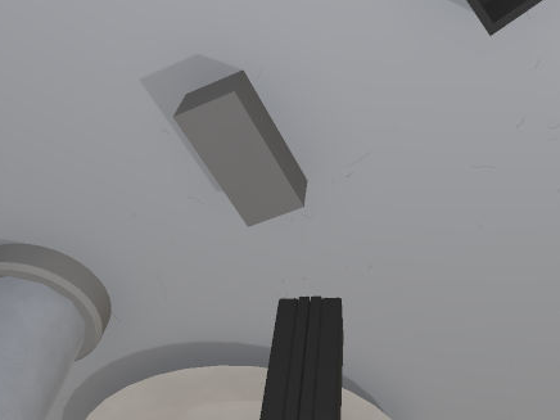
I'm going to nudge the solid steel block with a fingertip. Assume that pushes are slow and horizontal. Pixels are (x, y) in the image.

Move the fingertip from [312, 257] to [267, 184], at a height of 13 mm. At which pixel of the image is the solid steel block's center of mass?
[245, 151]

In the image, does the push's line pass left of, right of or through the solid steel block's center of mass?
Through it

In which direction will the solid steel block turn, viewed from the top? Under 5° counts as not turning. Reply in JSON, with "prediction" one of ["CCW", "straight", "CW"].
{"prediction": "straight"}
